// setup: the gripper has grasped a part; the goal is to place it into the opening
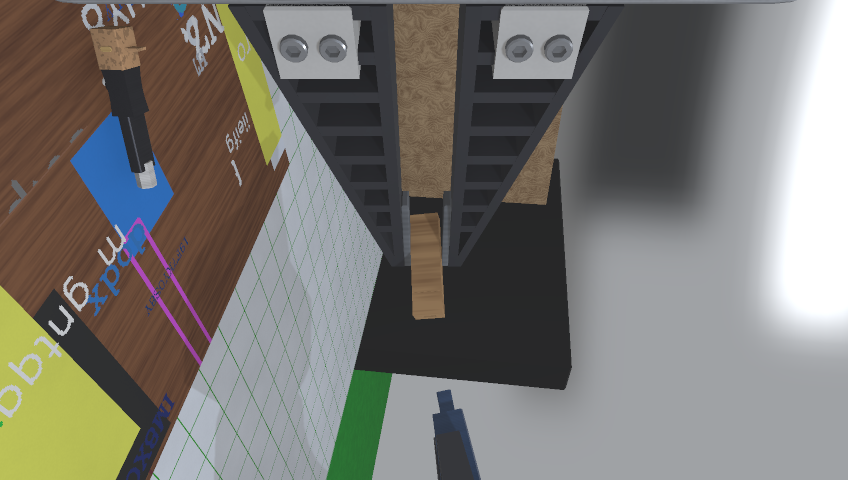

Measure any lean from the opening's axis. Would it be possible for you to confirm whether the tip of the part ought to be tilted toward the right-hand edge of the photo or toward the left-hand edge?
It ought to be tilted toward the right-hand edge.
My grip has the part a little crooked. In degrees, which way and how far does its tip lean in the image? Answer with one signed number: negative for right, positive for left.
9°
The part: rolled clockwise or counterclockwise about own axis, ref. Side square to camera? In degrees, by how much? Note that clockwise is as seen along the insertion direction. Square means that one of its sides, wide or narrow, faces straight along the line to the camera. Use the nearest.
Unclear from this view: somewhere between 9° clockwise and 24° counterclockwise. A closer look or another angle would help.
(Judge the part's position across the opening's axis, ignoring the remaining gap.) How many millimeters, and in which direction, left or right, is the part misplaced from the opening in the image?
4 mm, right
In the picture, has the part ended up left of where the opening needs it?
No
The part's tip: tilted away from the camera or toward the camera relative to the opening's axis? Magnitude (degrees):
Away, 1°
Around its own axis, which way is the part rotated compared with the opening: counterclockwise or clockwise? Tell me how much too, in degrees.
Unclear from this view: somewhere between 8° clockwise and 25° counterclockwise. A closer look or another angle would help.
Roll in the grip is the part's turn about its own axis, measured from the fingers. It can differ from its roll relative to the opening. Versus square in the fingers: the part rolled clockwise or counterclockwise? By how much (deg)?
Hard to tell from this view: somewhere between 3° counterclockwise and 35° counterclockwise. A closer look or another angle would help.
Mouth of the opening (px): (429, 316)
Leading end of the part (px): (443, 390)
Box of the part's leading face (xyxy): [436, 389, 450, 392]
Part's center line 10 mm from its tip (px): (449, 423)
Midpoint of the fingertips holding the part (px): (445, 434)
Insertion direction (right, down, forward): [-0.04, -0.94, 0.33]
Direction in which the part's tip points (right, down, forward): [-0.19, -0.92, 0.34]
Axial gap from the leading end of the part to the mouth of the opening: 2.4 cm
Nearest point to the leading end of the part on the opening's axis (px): (432, 391)
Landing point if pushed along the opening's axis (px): (439, 315)
